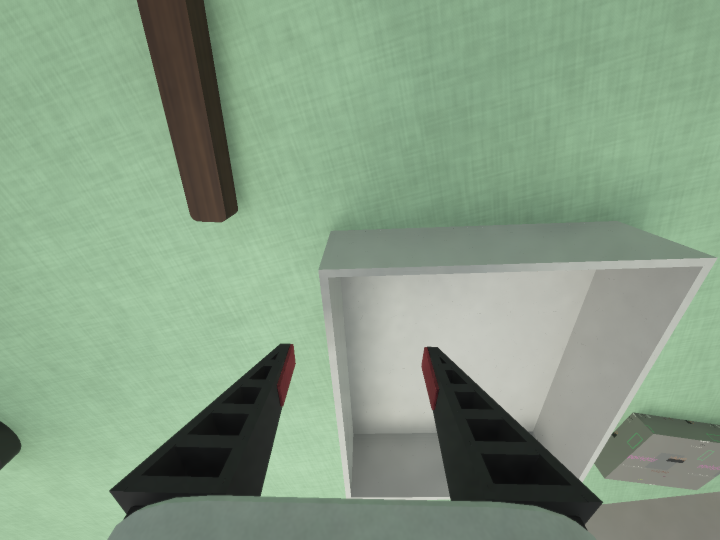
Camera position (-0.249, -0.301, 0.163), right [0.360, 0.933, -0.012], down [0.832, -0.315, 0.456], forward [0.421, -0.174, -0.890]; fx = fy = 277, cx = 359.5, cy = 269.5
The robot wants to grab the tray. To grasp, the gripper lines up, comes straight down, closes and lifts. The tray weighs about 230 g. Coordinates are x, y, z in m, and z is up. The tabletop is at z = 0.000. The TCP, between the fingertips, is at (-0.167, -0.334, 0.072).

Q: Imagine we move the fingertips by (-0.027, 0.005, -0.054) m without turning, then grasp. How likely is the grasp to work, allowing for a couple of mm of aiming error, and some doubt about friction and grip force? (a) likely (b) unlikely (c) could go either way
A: b

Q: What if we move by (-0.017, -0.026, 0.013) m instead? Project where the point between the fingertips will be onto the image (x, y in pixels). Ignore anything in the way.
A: (280, 365)

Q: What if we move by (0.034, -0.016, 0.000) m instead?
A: (353, 411)

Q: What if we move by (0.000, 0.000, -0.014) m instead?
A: (359, 333)

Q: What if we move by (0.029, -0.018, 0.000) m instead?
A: (345, 406)

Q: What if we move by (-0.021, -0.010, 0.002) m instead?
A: (317, 328)

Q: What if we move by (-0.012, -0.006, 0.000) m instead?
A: (334, 339)

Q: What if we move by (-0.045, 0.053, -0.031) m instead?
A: (436, 198)
